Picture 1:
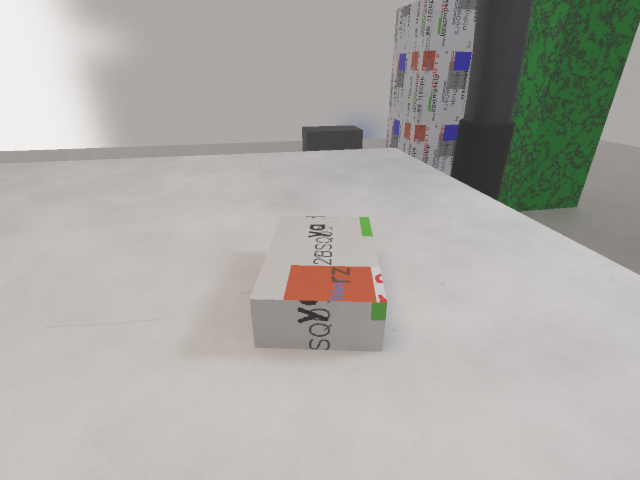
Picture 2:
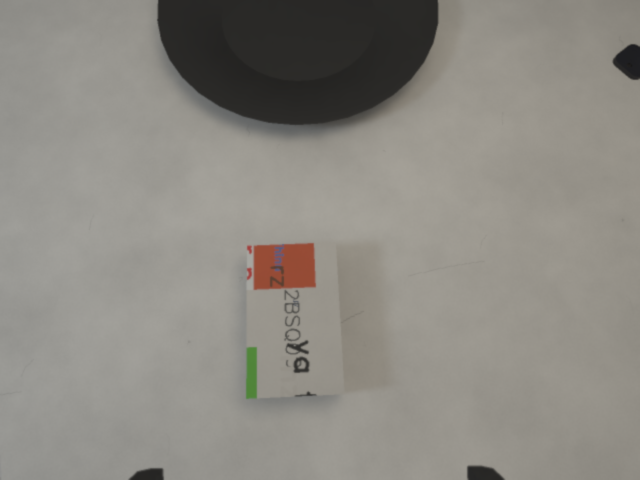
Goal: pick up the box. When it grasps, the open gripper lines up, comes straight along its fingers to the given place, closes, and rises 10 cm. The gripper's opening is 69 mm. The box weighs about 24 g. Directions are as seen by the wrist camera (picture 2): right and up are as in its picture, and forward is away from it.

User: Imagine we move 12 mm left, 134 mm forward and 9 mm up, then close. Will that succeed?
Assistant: No.
